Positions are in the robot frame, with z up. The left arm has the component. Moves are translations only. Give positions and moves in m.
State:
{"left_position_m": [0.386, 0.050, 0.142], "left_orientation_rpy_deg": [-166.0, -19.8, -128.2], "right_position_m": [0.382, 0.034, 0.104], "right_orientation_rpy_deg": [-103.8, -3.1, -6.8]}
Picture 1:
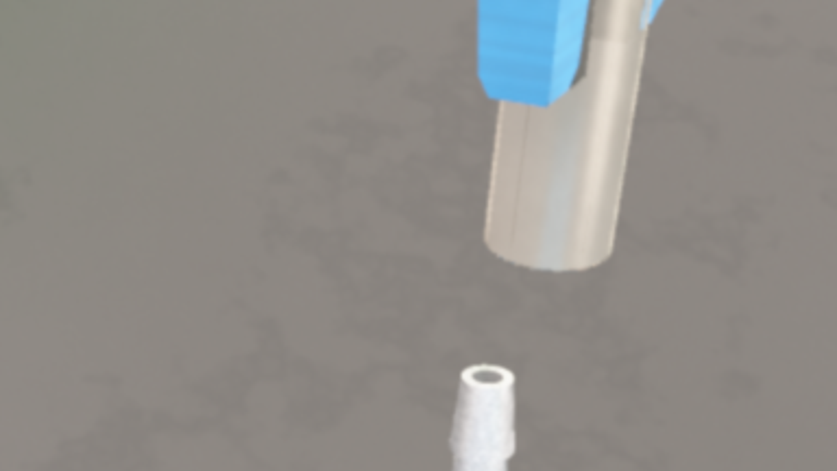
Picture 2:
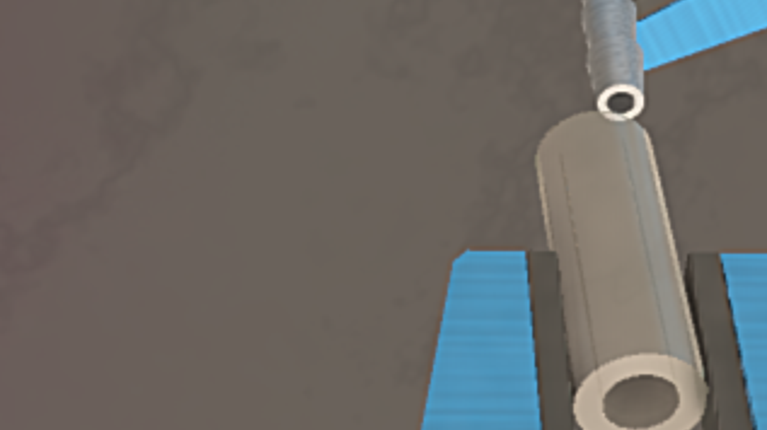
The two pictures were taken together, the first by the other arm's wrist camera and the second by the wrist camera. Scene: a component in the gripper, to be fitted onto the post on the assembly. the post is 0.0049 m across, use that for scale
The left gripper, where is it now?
[0.386, 0.050, 0.142]

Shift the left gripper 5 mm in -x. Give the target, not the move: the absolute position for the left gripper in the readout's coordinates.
[0.381, 0.050, 0.142]
